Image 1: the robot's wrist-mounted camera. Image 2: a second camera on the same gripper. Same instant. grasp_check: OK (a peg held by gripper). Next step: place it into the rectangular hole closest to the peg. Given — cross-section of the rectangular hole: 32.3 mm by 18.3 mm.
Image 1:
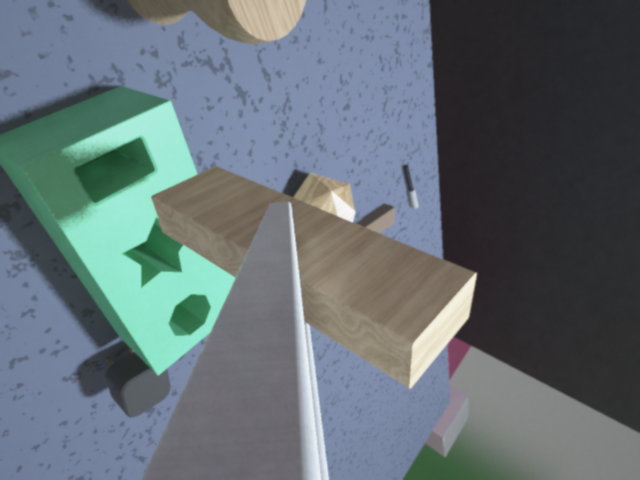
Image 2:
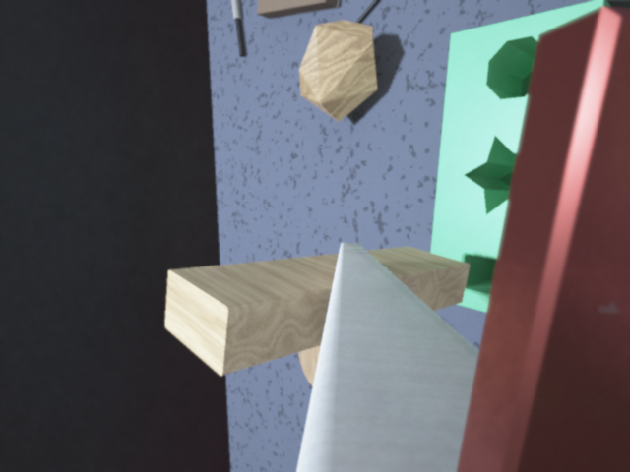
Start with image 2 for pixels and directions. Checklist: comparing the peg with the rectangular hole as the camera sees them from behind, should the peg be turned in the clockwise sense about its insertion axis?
No
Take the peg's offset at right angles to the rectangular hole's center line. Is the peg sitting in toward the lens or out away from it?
out
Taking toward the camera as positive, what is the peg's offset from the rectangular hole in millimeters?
-5.3 mm
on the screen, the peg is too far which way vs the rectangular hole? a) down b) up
b
